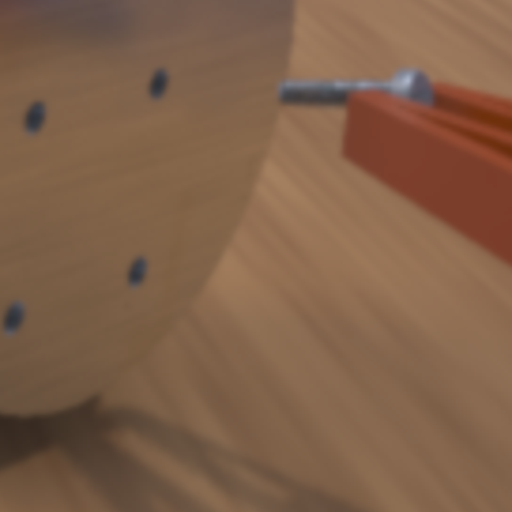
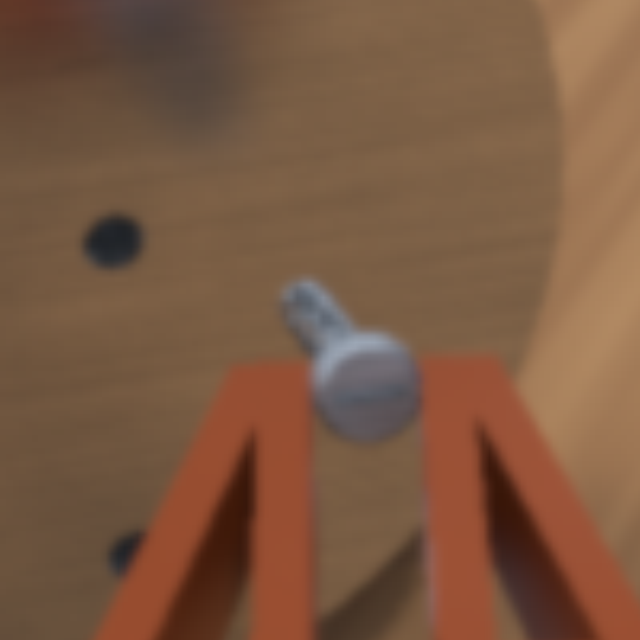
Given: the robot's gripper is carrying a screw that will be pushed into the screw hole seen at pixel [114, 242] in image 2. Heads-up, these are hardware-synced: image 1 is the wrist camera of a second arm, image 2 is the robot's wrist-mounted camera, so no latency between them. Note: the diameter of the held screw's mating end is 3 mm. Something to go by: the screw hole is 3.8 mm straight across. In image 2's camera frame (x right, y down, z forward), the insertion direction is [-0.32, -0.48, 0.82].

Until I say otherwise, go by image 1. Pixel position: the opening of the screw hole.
[158, 84]

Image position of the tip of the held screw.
[285, 93]

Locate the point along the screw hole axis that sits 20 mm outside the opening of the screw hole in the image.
[308, 131]

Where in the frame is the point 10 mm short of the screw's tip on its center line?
[359, 94]

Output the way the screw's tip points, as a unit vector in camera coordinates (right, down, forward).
[-0.71, 0.06, 0.70]

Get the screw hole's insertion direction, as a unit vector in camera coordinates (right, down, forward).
[-0.74, -0.19, 0.64]

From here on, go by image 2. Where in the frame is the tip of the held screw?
[304, 305]

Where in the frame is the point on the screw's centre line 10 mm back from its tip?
[340, 353]

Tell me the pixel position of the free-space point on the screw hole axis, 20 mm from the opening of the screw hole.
[190, 416]

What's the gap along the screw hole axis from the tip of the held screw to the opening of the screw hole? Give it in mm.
11.5 mm

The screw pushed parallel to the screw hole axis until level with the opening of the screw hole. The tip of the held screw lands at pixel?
[255, 212]

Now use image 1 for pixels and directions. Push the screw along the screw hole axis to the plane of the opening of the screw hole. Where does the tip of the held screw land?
[202, 68]

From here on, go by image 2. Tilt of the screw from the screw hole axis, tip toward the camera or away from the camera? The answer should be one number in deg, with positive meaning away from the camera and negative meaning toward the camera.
15

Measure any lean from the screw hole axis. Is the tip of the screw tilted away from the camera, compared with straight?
Yes

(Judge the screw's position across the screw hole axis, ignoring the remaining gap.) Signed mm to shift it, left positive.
8.4 mm

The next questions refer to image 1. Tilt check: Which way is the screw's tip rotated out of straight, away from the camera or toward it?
The tip is rotated 7° away from the camera.

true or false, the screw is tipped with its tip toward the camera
false
